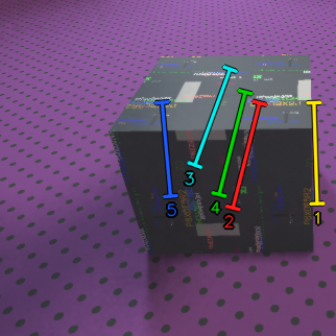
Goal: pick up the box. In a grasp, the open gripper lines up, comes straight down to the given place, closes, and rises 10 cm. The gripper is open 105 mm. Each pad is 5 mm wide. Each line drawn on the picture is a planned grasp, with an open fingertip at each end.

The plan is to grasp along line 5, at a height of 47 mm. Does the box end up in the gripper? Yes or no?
No
